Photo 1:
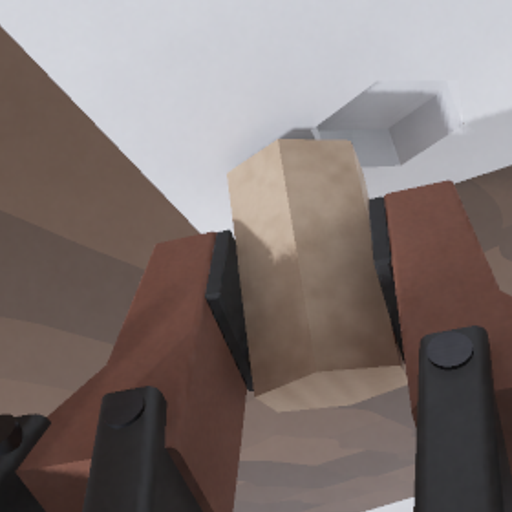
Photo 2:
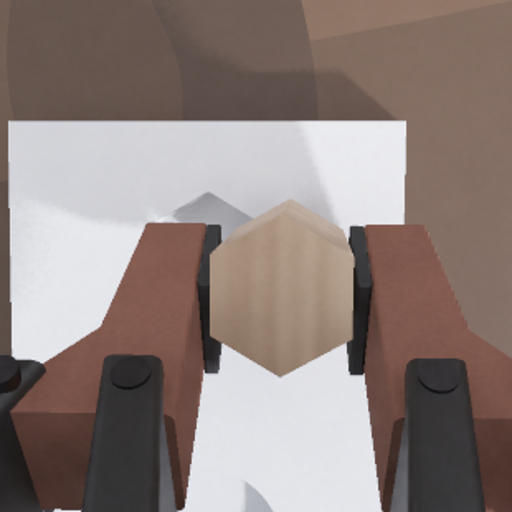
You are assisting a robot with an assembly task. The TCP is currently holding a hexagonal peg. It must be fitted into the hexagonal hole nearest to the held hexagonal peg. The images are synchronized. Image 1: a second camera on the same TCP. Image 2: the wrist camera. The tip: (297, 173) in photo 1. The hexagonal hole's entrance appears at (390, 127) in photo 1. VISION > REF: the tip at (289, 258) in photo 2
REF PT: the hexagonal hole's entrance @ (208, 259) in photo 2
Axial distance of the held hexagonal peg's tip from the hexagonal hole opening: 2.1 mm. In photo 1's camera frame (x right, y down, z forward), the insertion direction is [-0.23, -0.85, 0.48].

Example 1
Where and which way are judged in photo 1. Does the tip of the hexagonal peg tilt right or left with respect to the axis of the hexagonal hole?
Right
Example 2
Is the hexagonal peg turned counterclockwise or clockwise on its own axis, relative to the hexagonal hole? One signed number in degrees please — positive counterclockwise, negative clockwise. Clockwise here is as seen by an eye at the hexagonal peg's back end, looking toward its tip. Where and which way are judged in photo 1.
-0.2
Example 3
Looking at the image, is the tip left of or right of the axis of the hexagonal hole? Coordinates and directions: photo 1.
Left
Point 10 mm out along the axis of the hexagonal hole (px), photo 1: (409, 182)
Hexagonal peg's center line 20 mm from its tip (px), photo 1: (318, 293)
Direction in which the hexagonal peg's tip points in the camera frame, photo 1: [-0.15, -0.87, 0.47]
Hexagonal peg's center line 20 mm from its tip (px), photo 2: (285, 278)
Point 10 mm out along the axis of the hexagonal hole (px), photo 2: (195, 267)
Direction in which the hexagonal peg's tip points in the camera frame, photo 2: [0.06, -0.07, 1.00]
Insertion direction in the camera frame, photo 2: [0.13, -0.07, 0.99]
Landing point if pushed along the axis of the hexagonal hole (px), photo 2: (290, 257)
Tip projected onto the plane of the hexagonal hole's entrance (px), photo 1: (294, 162)
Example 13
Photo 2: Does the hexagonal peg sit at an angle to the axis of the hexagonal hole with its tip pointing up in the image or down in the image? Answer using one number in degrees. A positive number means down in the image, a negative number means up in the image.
-0.3
